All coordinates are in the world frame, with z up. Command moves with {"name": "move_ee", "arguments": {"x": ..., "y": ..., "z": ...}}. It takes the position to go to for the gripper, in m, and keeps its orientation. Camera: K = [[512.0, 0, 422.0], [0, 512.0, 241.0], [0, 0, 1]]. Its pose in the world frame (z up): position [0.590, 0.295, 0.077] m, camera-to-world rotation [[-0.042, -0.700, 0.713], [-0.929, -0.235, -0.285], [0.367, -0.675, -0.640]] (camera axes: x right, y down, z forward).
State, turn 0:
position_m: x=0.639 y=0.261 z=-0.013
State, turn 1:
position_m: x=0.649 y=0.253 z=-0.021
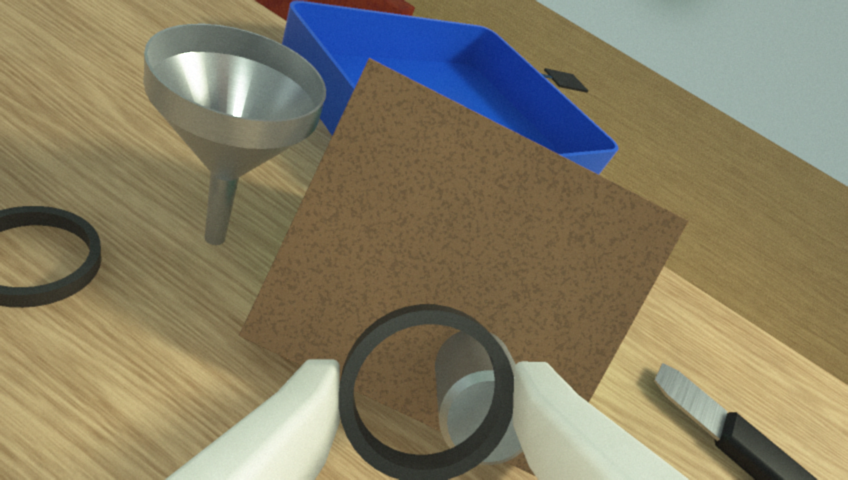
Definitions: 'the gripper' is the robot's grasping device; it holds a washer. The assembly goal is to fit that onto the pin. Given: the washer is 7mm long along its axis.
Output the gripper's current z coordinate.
-0.021

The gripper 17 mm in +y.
{"name": "move_ee", "arguments": {"x": 0.649, "y": 0.270, "z": -0.021}}

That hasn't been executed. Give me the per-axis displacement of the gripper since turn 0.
x=0.010 y=-0.008 z=-0.008

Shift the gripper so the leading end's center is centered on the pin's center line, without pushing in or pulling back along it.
{"name": "move_ee", "arguments": {"x": 0.641, "y": 0.235, "z": -0.024}}
